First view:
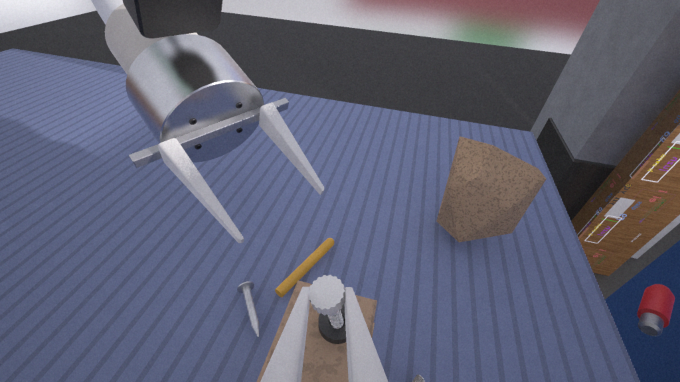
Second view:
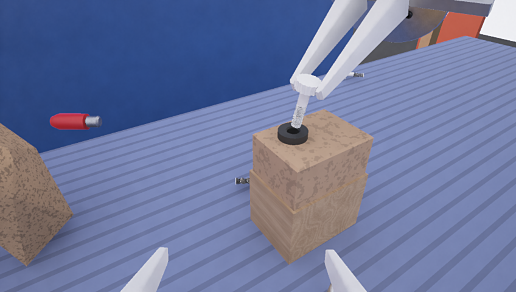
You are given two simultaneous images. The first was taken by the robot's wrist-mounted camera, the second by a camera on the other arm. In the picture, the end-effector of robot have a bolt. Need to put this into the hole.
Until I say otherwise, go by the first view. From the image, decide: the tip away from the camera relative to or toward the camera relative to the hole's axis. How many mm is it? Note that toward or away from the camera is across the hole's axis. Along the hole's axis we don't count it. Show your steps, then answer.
The first view: tip at [337, 322], hole at [337, 319]
The second view: tip at [295, 125], hole at [293, 130]
Let g be the gap along the axis, d the offset away from the first view's camera, and s the offset to the right in the first view
s ≈ 0.0 mm
In the first view it looks -1.0 mm out along the axis: 0.42 g + 0.91 d = -1.0
In the second view it looks 3.0 mm out along the axis: 0.85 g - 0.41 d + 0.33 s = 3.0
Solving: g = 2.5 mm, d = -2.2 mm
Answer: 2.2 mm toward
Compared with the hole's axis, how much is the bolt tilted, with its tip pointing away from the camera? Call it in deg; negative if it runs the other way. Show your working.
Tip at [337, 322]
20 mm back along its center line: [330, 302]
If it were straight, that would be at [339, 300]
The difference has a component of 2.4 px toward the camera
At about 2.29 px/mm, that's 2.4 / 2.29 = 1.0 mm
Its rear end leans asin(1.0 / 20) = 3° that way, so its tip points away from the camera
Answer: 3
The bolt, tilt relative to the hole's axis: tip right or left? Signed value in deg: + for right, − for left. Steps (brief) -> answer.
Tip at [337, 322]
20 mm back along its center line: [330, 302]
If it were straight, that would be at [339, 300]
The difference has a component of 8.8 px left
At about 2.42 px/mm, that's 8.8 / 2.42 = 3.6 mm
Its rear end leans asin(3.6 / 20) = 10° that way, so its tip points right
Answer: 10
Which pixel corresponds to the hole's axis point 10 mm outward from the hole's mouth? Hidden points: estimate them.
[338, 309]
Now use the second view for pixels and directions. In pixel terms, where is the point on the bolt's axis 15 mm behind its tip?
[302, 103]
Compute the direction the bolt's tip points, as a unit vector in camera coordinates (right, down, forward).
[-0.17, 0.75, 0.64]
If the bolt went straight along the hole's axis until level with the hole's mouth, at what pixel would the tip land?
[295, 128]
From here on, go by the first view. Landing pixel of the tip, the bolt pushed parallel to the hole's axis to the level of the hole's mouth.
[337, 324]
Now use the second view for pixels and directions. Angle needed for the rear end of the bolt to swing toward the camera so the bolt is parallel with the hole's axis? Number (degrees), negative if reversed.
-4
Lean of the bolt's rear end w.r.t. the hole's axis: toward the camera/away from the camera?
toward
